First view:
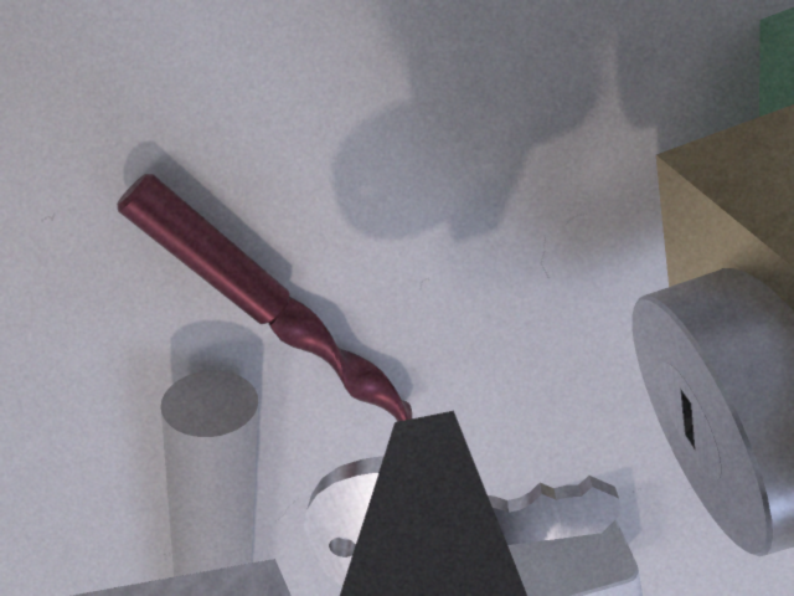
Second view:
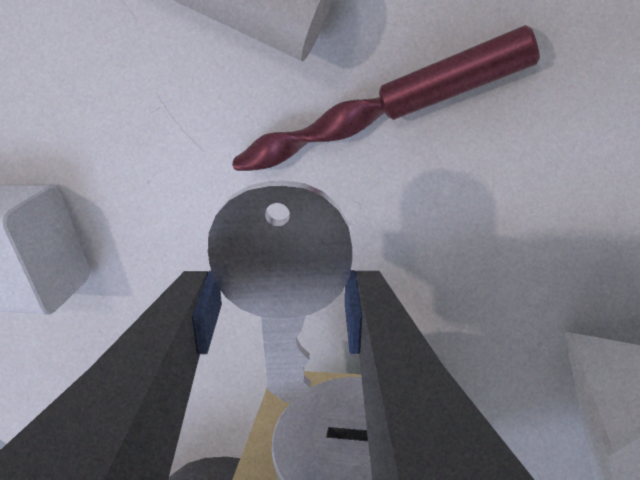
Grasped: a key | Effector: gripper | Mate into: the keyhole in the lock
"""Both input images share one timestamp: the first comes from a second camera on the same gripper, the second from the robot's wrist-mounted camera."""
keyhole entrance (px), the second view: (348, 434)
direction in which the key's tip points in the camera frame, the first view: [0.96, -0.21, -0.20]
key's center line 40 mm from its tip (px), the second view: (277, 203)
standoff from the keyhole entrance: 10.5 mm
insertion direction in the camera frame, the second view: [0.11, 0.87, 0.48]
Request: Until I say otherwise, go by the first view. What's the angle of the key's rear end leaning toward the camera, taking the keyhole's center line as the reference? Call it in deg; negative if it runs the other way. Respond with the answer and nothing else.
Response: -3
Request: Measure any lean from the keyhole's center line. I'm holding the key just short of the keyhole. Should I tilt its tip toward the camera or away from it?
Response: Away from the camera.
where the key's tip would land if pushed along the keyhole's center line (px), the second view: (298, 433)
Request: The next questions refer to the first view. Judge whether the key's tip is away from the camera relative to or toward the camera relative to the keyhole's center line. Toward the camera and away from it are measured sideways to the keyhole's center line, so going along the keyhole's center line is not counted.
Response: away
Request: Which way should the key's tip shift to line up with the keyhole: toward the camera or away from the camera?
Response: toward
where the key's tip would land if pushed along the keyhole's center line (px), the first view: (696, 475)
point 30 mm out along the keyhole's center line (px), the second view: (334, 318)
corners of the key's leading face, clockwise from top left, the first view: (615, 486), (619, 498), (621, 513), (617, 500)
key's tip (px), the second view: (291, 398)
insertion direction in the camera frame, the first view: [0.94, -0.33, -0.10]
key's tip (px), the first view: (618, 499)
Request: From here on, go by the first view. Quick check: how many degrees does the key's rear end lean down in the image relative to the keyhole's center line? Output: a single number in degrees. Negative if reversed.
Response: -9
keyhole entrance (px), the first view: (688, 419)
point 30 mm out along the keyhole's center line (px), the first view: (455, 493)
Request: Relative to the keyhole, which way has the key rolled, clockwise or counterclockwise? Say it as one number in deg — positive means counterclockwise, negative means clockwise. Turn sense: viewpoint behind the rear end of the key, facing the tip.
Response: 12
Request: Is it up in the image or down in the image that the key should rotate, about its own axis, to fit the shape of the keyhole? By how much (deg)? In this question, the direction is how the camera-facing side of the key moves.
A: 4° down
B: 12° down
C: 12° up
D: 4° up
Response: B
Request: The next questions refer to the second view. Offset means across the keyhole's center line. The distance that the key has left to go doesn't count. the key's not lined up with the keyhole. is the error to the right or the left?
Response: to the left
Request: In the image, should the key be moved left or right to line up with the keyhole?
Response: Right
